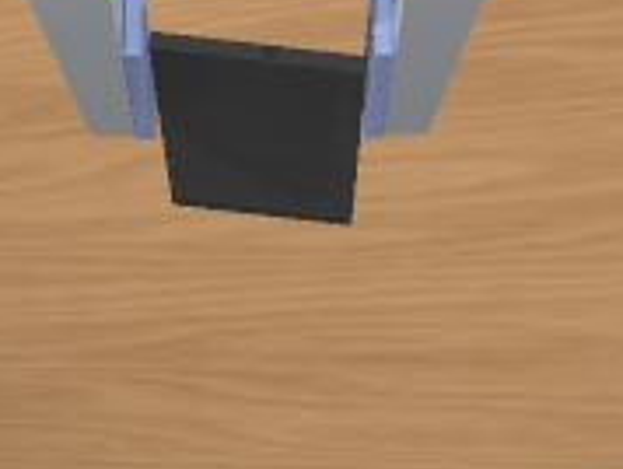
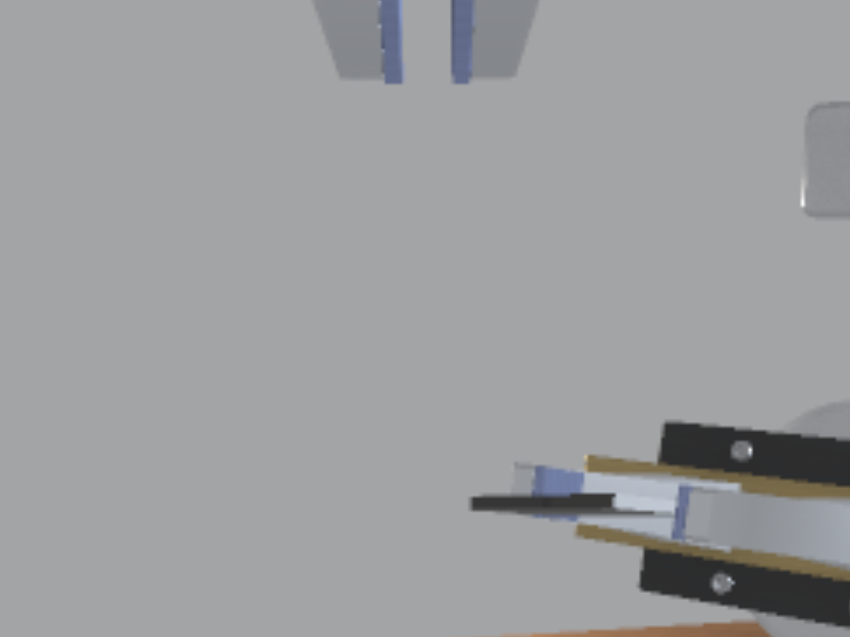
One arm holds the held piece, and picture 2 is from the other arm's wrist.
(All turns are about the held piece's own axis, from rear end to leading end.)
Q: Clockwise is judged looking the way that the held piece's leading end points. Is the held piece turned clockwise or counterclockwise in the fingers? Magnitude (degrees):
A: 8° clockwise
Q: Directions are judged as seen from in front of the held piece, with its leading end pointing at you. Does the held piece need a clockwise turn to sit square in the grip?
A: Yes
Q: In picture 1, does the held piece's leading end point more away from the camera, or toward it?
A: Away
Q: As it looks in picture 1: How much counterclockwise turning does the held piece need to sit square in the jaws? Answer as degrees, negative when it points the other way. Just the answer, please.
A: 8
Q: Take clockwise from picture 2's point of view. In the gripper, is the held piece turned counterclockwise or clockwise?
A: Counterclockwise
